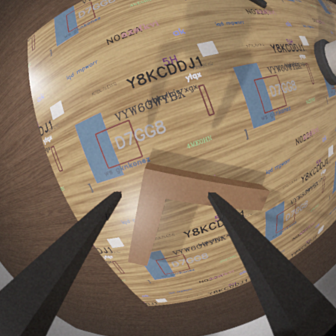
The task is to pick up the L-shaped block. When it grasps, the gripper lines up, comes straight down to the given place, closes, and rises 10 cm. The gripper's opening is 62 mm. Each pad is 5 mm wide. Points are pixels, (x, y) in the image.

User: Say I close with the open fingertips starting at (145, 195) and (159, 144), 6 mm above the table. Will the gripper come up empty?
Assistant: Yes
